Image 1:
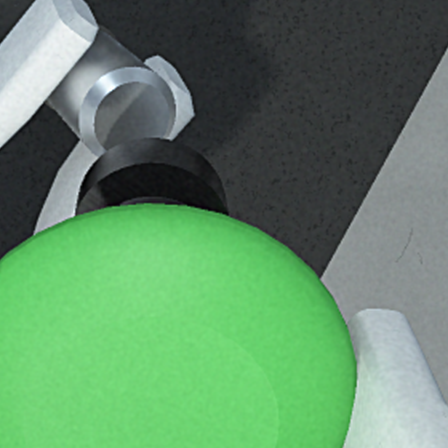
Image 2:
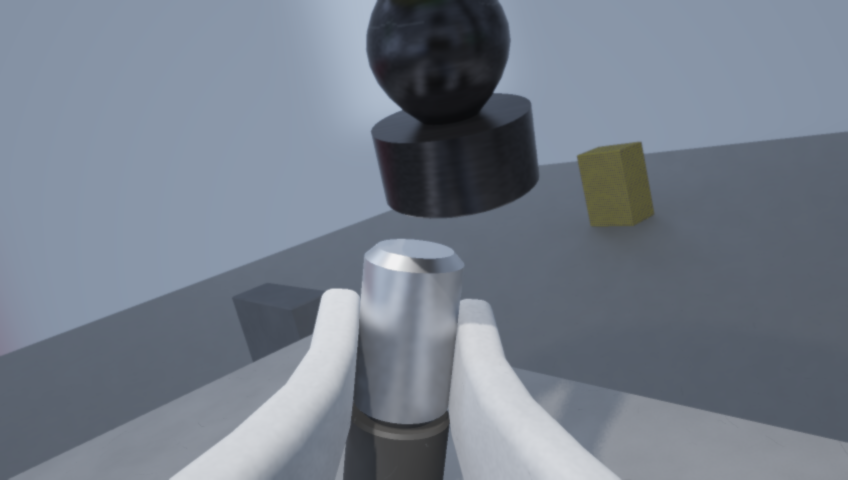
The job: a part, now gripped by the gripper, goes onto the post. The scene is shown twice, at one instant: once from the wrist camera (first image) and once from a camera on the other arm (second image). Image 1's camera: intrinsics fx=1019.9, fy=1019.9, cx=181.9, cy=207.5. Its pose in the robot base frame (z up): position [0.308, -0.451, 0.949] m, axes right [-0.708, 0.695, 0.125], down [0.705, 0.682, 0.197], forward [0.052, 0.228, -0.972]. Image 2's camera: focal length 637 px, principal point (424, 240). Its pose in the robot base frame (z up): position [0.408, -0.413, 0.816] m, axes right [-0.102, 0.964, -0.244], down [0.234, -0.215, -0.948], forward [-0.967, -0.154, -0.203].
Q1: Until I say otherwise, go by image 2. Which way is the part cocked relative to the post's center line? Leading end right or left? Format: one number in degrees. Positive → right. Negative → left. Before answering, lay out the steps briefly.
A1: Leading end at (461, 186)
20 mm back along its center line: (437, 42)
If it were straight, that would be at (478, 39)
The difference has a component of 40.4 px left
At about 7.63 px/mm, that's 40.4 / 7.63 = 5.3 mm
Its back end leans asin(5.3 / 20) = 15° that way, so its leading end points right
Answer: 15

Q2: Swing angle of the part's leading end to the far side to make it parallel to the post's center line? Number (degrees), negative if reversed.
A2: -14

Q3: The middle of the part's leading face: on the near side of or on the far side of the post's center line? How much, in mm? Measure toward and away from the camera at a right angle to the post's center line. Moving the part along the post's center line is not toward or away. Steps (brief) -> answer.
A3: Image 2: leading end at (461, 186), post at (415, 248)
Image 1: leading end at (151, 207), post at (132, 120)
Let g be the gap along the axis, d the offset away from image 2's camera, and s the offset to the right in image 2
s ≈ 5.9 mm
In image 2 it looks 9.3 mm out along the axis: 0.97 g + 0.23 d - 0.01 s = 9.3
In image 1 it looks 7.1 mm across the axis (down is positive): -1.0 d - 0.06 s = 7.1
Solving: g = 11.4 mm, d = -7.5 mm
Answer: 7.5 mm to the near side
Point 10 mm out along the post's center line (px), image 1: (155, 142)
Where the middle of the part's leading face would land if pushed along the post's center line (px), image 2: (453, 264)
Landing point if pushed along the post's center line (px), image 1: (126, 178)
